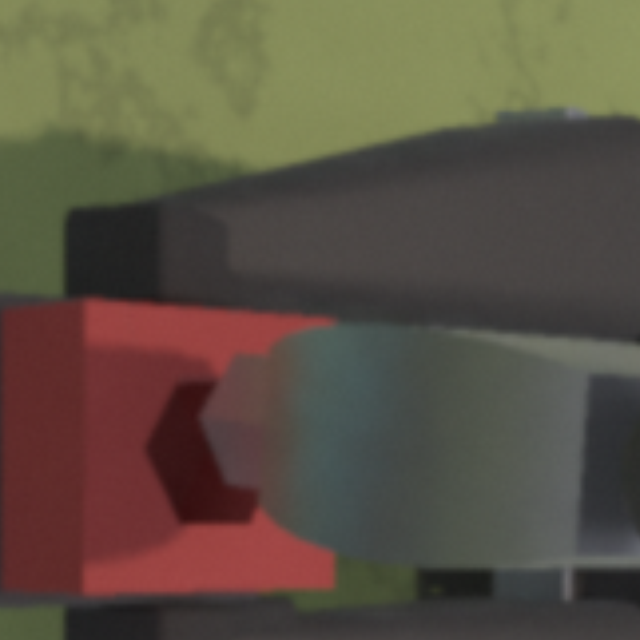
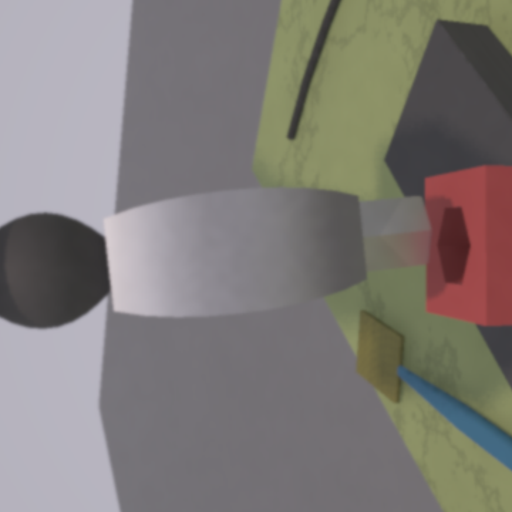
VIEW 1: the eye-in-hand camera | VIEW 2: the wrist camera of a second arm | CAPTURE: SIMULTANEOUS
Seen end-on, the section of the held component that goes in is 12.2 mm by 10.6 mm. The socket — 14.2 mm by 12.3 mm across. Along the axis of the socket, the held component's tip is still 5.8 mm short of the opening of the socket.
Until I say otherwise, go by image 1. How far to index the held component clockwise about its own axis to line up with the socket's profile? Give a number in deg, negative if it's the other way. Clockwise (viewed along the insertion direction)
0
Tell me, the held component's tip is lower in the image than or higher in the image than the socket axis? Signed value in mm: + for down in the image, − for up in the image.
-2.4
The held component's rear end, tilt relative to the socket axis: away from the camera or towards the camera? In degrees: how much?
1° towards
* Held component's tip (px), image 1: (258, 419)
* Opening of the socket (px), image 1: (215, 450)
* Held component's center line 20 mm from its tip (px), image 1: (418, 438)
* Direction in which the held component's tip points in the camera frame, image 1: [-0.70, -0.10, 0.71]
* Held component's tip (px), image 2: (418, 230)
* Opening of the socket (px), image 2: (453, 245)
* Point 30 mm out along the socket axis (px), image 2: (263, 247)
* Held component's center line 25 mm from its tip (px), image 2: (259, 247)
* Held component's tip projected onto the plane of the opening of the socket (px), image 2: (453, 230)
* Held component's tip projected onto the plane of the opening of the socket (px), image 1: (216, 421)
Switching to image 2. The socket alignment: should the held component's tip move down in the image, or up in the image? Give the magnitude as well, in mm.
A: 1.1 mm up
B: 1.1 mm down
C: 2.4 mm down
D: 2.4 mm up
C
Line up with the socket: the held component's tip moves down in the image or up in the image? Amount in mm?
2.4 mm down
